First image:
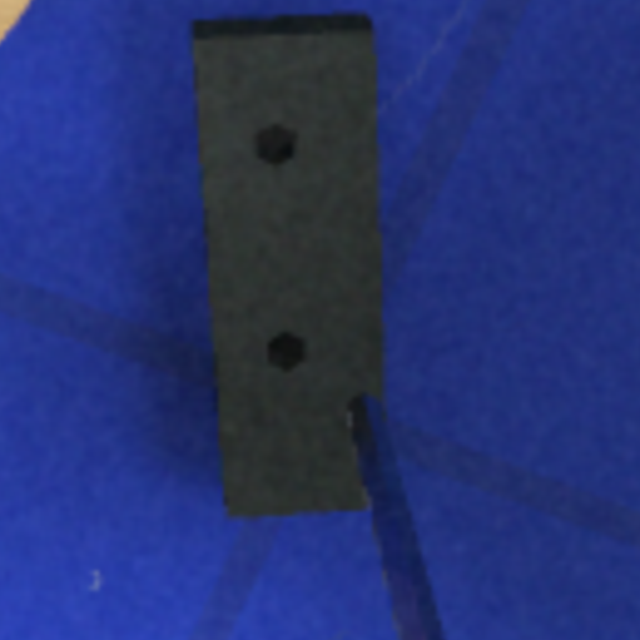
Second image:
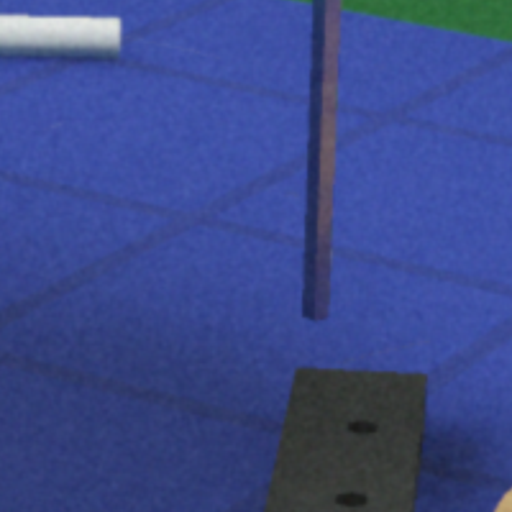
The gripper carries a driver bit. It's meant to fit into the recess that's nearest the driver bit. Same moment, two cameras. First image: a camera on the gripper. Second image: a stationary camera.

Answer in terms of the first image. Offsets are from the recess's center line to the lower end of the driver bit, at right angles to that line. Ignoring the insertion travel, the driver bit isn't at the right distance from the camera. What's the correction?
Bring it closer to the camera.

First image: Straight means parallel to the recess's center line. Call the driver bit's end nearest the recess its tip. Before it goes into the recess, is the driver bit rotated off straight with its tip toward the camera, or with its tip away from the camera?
It's rotated with its tip away from the camera.

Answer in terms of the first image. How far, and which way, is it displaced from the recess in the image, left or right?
5.8 mm right

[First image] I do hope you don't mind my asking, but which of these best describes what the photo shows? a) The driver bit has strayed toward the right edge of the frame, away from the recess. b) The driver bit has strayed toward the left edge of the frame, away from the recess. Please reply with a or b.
a

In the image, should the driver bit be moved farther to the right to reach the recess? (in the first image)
No
